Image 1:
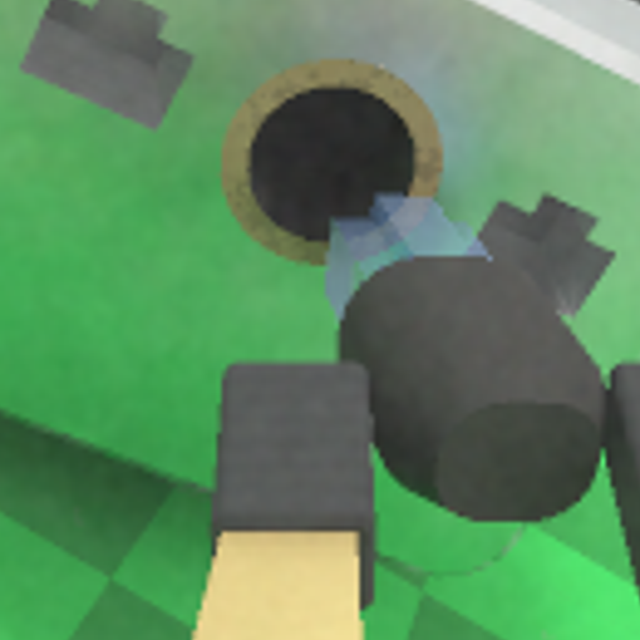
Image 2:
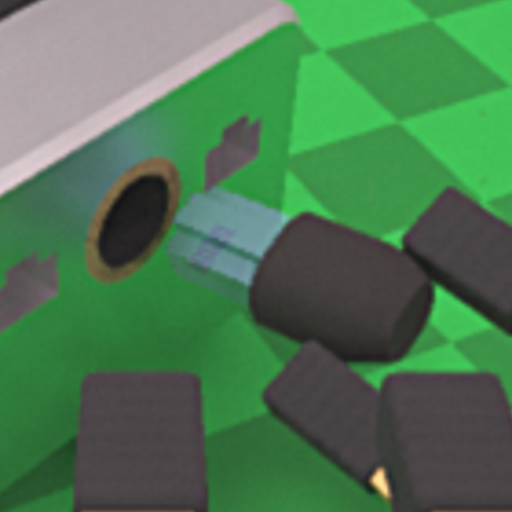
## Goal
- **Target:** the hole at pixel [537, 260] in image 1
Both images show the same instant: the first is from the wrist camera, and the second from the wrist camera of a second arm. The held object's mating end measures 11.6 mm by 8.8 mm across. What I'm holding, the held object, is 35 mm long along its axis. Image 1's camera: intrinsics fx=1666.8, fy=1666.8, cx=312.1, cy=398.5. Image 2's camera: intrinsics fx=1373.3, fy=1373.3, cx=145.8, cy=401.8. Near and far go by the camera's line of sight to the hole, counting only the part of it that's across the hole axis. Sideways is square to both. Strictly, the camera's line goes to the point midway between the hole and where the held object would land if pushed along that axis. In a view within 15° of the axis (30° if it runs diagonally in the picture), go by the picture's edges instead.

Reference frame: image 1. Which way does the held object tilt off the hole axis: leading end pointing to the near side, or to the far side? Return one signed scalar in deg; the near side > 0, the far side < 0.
0

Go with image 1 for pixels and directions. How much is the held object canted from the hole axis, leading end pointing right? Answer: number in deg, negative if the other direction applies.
-7

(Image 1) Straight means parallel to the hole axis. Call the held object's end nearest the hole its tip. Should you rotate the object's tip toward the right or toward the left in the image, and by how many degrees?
Toward the right, 7°

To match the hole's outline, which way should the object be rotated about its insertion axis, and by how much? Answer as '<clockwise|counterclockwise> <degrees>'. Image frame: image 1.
clockwise 21

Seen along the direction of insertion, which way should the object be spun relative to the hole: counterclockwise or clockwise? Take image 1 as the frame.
It should be spun clockwise.

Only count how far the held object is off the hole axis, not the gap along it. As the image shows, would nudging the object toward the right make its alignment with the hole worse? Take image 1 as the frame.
No

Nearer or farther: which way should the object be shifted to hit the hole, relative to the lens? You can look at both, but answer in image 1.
Farther

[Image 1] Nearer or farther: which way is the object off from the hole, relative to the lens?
Nearer
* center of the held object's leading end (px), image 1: (394, 255)
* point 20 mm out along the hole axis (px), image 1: (588, 375)
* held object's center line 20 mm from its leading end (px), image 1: (458, 362)
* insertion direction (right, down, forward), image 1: [-0.08, -0.52, 0.85]
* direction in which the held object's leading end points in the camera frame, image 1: [-0.20, -0.47, 0.86]
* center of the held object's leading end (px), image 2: (192, 229)
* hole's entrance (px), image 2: (232, 154)
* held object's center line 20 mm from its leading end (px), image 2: (313, 280)
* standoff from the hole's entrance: 4.2 mm
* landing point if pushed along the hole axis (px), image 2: (169, 216)
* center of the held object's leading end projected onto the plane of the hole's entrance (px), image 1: (388, 233)
